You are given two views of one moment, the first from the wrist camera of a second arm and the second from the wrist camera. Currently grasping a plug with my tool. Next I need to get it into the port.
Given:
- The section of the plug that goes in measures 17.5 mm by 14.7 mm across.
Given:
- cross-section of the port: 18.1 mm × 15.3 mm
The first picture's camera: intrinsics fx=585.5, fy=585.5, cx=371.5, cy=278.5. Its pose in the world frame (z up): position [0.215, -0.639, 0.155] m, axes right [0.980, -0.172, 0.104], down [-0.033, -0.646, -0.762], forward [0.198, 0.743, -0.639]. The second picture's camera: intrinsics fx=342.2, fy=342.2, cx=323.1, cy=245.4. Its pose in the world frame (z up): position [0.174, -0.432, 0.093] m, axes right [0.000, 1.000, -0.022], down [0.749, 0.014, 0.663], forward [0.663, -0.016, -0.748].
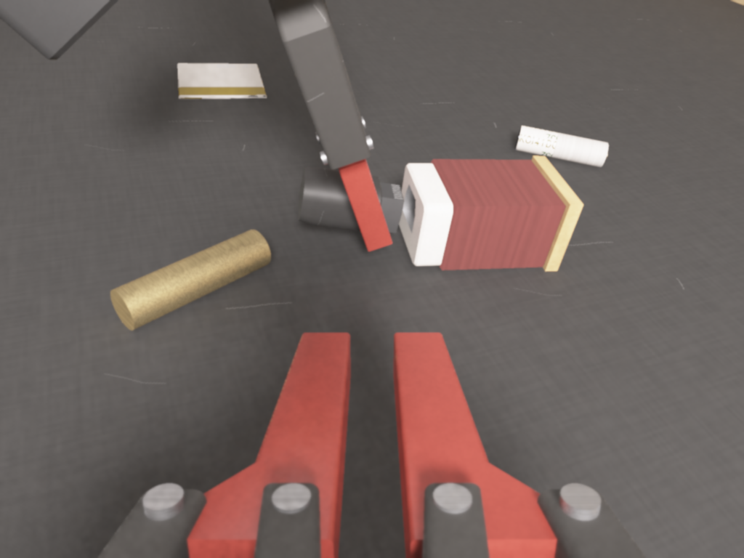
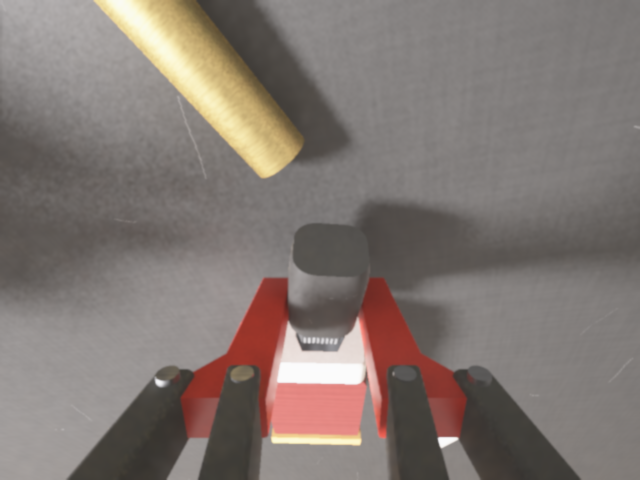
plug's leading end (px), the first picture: (397,207)
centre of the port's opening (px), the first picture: (409,207)
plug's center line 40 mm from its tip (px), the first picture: (304,194)
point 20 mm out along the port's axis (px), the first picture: (363,207)
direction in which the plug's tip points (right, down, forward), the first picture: [0.97, 0.11, 0.21]
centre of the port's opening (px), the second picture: (320,333)
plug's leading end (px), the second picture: (320,324)
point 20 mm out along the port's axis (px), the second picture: (320,297)
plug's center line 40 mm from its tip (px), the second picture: (330,251)
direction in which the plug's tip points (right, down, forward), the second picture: [-0.08, 0.66, 0.74]
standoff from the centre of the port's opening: 5.2 mm
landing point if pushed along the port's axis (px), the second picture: (320,332)
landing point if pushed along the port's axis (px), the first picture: (409,207)
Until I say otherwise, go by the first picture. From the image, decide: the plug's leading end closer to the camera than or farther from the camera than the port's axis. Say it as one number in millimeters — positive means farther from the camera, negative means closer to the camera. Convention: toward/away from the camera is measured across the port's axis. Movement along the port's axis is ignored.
0.0
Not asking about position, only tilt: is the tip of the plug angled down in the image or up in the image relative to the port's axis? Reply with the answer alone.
down
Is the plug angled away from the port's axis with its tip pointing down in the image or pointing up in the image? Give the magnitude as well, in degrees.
down, 8°
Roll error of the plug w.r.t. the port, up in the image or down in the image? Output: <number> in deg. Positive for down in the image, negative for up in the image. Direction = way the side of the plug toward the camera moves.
-1
